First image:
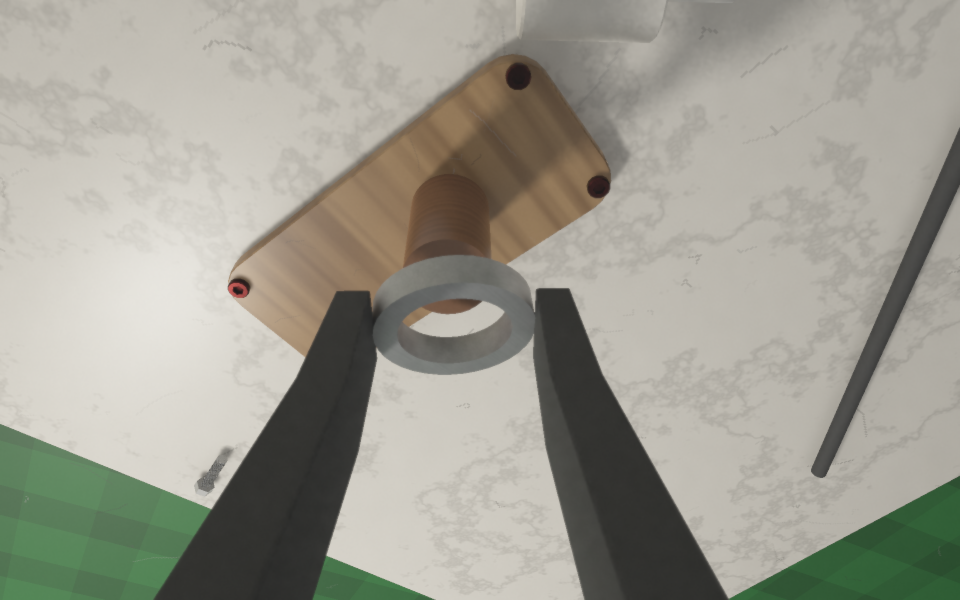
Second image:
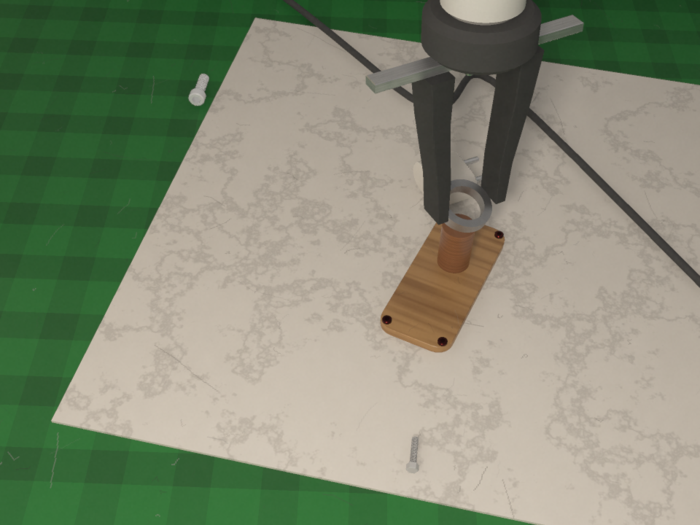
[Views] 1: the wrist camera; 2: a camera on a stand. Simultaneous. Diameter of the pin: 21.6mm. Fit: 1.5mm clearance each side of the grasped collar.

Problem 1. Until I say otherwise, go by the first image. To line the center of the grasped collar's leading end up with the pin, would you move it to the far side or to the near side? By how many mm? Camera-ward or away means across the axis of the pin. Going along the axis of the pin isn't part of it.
2 mm to the far side
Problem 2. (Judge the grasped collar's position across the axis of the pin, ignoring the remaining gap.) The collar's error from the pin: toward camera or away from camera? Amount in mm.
Toward camera, 2 mm.
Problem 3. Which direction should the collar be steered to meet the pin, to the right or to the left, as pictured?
It should be steered to the left.
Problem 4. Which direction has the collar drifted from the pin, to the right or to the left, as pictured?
It has drifted to the right.
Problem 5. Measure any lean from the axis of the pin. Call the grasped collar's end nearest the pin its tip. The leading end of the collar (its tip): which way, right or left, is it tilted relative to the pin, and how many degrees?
Left, 6°
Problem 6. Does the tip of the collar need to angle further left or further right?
Further right
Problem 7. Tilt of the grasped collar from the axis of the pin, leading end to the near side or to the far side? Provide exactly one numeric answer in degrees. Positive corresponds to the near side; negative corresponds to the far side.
+17
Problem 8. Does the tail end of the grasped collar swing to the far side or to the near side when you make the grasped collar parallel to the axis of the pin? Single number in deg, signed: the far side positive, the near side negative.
-17
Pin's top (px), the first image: (447, 278)
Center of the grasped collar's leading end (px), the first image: (452, 305)
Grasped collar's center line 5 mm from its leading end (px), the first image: (454, 324)
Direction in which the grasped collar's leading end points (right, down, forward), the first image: [-0.10, -0.81, 0.58]
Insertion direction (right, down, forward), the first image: [-0.02, -0.60, 0.80]
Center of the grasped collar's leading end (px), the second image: (461, 208)
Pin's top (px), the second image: (458, 225)
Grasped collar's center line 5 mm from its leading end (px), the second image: (464, 204)
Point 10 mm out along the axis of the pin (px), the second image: (460, 214)
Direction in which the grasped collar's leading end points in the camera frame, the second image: [-0.23, 0.47, 0.85]
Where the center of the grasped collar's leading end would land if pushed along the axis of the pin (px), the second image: (459, 223)
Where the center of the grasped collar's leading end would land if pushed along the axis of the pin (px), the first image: (453, 272)
